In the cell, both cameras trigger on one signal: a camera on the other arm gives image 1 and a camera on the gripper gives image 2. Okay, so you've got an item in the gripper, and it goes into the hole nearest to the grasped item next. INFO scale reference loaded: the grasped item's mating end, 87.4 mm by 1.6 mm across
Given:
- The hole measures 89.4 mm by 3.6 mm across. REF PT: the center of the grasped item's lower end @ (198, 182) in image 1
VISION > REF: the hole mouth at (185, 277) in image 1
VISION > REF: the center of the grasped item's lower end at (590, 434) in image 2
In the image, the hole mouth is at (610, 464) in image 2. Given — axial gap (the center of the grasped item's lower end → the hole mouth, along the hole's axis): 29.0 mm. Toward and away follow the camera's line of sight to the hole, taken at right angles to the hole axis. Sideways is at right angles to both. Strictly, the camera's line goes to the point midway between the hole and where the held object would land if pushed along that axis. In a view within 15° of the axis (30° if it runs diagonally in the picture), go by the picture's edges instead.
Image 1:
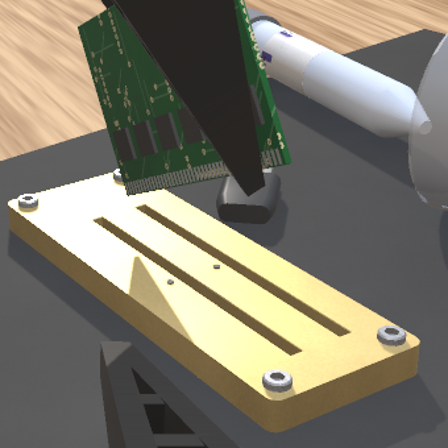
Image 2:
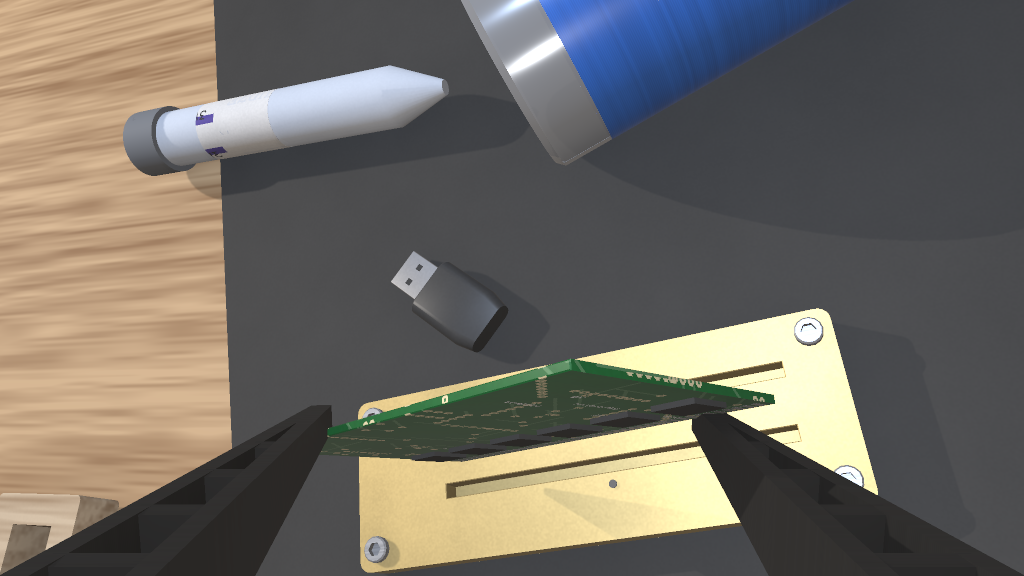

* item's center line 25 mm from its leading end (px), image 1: (170, 88)
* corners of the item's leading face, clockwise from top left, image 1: (130, 195), (134, 194), (287, 164), (281, 165)
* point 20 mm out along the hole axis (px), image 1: (185, 210)
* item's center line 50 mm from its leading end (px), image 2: (394, 416)
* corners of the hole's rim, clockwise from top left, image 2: (446, 484), (795, 425), (799, 440), (447, 498)
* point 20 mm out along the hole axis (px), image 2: (587, 450)
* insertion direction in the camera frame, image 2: [0.37, 0.34, 0.87]
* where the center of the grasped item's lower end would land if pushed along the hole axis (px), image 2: (623, 455)
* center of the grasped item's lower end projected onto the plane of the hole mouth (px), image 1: (197, 281)

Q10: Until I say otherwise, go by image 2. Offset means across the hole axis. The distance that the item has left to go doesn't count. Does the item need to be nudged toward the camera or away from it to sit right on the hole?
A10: Away from it

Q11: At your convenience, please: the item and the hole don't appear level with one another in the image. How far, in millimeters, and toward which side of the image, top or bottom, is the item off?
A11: Toward the top, 3.4 mm

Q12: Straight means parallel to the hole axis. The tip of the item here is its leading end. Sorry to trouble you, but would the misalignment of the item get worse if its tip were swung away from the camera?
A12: No

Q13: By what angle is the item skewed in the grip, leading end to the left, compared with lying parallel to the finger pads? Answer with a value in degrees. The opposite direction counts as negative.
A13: -47.9

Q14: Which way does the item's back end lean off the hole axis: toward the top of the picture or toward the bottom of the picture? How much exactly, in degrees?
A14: down, 17.9 deg

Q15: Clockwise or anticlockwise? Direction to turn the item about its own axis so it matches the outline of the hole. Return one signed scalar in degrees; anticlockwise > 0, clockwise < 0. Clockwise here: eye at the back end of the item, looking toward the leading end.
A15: 5.1

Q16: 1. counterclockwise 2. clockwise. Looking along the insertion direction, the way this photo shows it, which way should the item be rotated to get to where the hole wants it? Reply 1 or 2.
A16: 1
